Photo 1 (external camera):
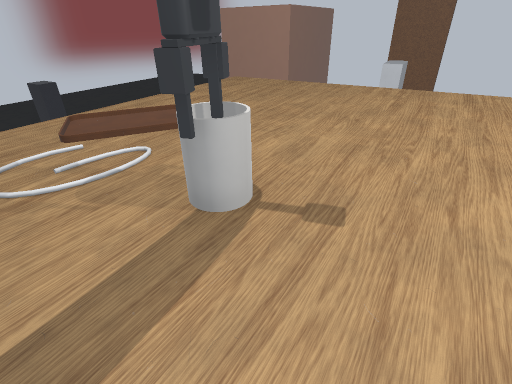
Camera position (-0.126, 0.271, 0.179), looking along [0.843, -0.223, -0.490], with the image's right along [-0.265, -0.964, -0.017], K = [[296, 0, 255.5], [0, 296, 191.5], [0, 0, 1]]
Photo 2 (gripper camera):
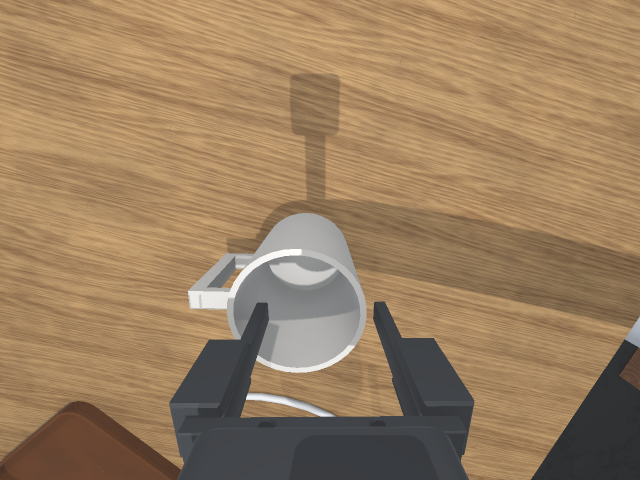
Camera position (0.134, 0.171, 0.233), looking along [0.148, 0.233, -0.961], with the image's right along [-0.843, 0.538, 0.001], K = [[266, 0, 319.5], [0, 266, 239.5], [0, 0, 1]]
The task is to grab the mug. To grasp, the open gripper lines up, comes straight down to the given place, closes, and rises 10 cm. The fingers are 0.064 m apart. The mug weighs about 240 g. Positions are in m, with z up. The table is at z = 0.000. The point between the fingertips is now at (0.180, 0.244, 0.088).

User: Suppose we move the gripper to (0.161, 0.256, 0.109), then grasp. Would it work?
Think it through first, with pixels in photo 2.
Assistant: Open fingertips: (303, 331) and (421, 330)
Their height above the table: 0.109 m
Way in: clear.
Between the pads: nothing. They close 0.005 m short of it.
Answer: No

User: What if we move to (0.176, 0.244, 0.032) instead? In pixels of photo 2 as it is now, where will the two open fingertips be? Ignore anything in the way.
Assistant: (285, 272) and (364, 271)

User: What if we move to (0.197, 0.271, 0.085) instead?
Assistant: (271, 351) and (369, 350)

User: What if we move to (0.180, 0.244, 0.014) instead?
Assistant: (284, 266) and (356, 265)

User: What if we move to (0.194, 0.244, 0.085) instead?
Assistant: (251, 319) and (352, 318)
